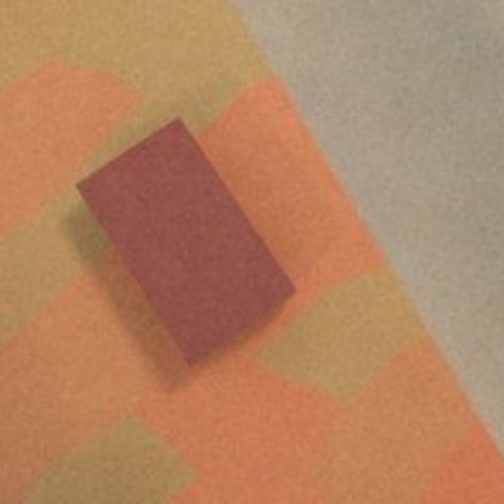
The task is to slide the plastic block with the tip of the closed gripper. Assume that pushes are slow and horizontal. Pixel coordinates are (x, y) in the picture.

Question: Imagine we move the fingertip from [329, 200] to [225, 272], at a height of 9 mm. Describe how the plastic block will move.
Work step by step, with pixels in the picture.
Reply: In the picture, it goes mostly left.
The center of mass is at [187, 239].
The push's line passes below the center of mass.
Pushing left, below the center of mass, turns it clockwise.
Answer: It slides, and turns clockwise by about 25° (seen from above).
